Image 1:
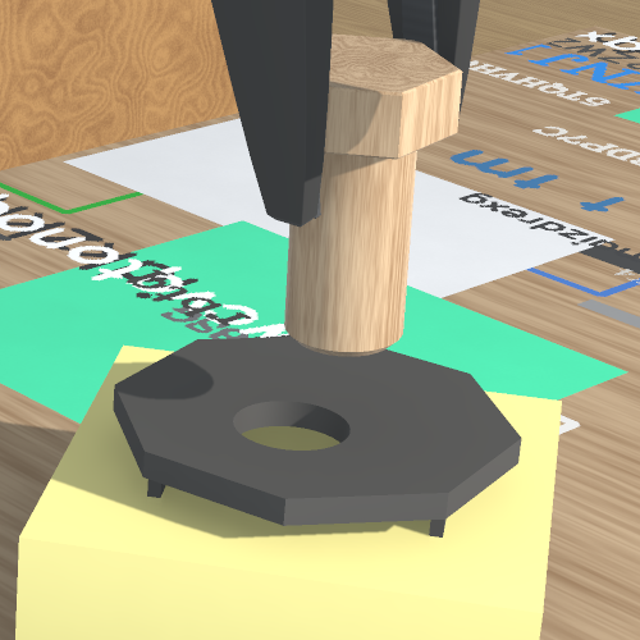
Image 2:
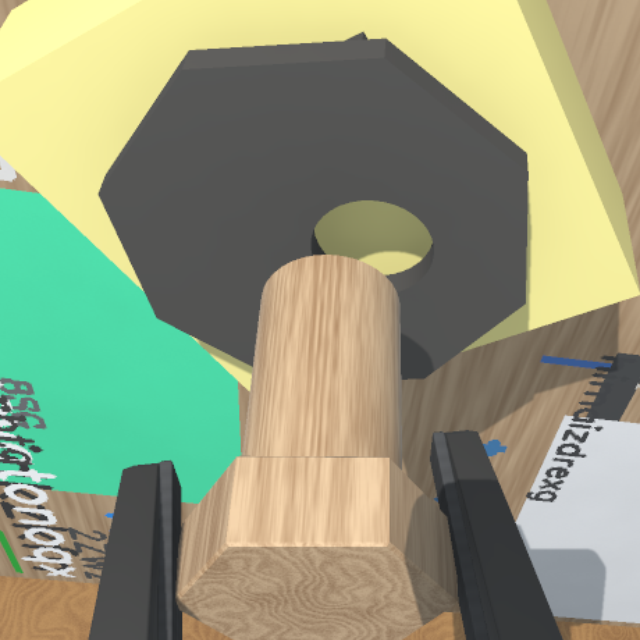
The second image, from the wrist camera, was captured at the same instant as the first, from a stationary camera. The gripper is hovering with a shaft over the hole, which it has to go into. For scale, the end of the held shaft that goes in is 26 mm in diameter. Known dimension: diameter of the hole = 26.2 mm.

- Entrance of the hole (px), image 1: (291, 425)
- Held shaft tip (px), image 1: (343, 335)
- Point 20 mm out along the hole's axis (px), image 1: (298, 343)
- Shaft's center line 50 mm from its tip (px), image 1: (356, 120)
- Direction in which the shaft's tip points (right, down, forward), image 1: [0.00, 0.91, 0.42]
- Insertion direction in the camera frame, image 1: [-0.03, 0.92, 0.39]
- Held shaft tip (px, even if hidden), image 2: (331, 299)
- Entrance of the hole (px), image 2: (372, 250)
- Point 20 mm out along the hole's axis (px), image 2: (366, 318)
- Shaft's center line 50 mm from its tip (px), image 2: (319, 528)
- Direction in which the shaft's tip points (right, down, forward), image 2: [-0.03, -0.80, 0.59]
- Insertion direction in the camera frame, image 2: [0.01, -0.80, 0.60]
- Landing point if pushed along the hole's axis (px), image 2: (341, 222)
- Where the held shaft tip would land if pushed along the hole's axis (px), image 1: (334, 427)
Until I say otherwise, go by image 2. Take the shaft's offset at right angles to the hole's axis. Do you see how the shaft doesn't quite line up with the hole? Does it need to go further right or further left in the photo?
It needs to go further right.
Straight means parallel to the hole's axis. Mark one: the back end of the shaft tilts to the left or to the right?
right
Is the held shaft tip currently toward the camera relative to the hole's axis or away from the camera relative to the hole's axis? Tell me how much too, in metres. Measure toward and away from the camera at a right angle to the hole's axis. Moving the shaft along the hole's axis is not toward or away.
Toward, 0.0064 m
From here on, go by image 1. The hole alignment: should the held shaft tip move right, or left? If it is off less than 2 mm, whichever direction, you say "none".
Left
